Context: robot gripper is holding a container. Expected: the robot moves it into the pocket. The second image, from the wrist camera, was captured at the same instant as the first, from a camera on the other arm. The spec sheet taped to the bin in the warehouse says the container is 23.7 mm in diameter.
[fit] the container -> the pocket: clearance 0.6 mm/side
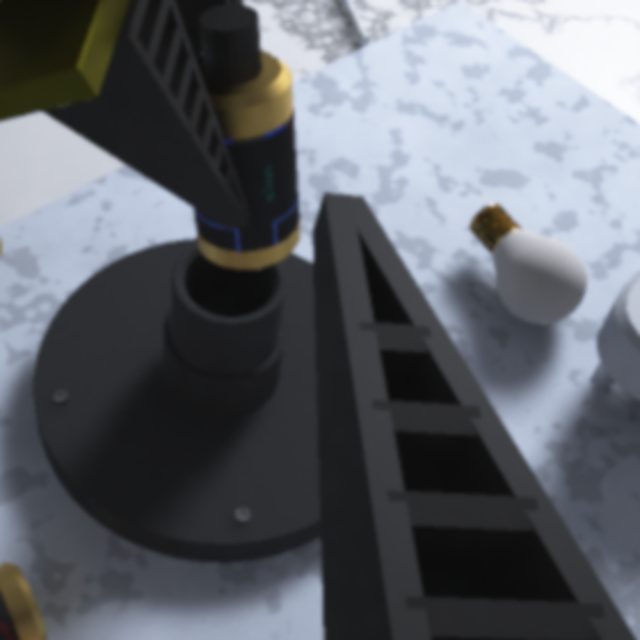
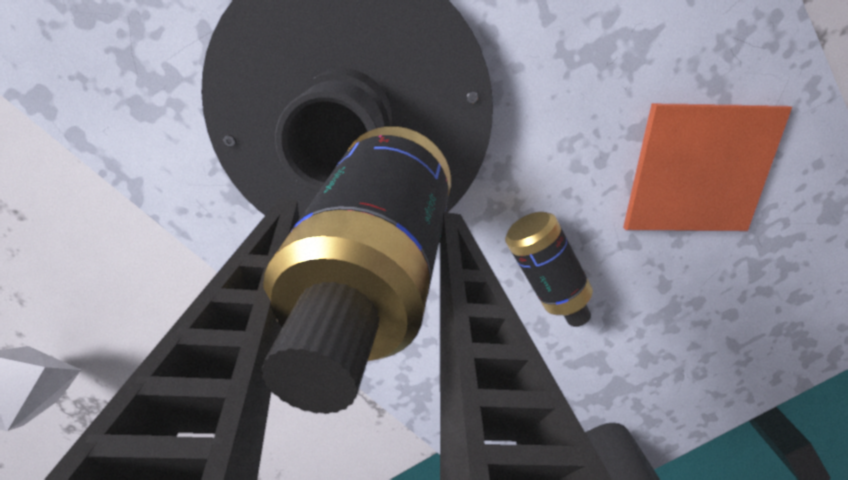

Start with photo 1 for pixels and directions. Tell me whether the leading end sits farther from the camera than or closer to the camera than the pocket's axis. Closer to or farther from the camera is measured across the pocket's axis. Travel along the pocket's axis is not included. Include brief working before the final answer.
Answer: Photo 1: leading end at (249, 242), pocket at (229, 278)
Photo 2: leading end at (398, 175), pocket at (328, 144)
Let g be the gap along the axis, d the offset away from photo 1's camera, and s the offset to the right in photo 1
s ≈ 4.1 mm
In photo 1 it looks 8.7 mm out along the axis: 0.64 g + 0.77 d - 0.01 s = 8.7
In photo 2 it looks 16.0 mm across the axis (right is positive): -0.85 d - 0.53 s = 16.0
Solving: g = 39.4 mm, d = -21.4 mm
=> closer
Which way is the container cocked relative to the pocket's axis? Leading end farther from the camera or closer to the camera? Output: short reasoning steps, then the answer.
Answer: If it were straight, the container would be seen about 42° from end-on
It's seen about 52° from end-on
Its tail end leans 52 - 42 = 10° farther from the camera, so its leading end points closer to the camera
=> closer
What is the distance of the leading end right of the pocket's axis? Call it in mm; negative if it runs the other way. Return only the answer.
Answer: 4.1
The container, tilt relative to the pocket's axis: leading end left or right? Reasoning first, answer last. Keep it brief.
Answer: Leading end at (249, 242)
50 mm back along its center line: (231, 47)
If it were straight, that would be at (268, 72)
The difference has a component of 39.2 px left
At about 5.05 px/mm, that's 39.2 / 5.05 = 7.8 mm
Its tail end leans asin(7.8 / 50) = 9° that way, so its leading end points right
=> right
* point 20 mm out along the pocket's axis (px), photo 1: (234, 228)
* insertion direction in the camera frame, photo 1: [-0.06, 0.66, 0.75]
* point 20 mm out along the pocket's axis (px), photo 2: (316, 163)
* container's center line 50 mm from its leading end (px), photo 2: (326, 342)
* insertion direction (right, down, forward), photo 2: [-0.03, -0.43, 0.90]
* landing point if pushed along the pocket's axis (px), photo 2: (400, 135)
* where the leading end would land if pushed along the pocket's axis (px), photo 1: (238, 343)
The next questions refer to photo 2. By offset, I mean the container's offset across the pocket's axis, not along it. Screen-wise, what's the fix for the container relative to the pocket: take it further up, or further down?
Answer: Take it further down on the screen.
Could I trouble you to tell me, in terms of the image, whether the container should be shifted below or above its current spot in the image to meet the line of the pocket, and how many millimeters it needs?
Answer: Below, 2.8 mm
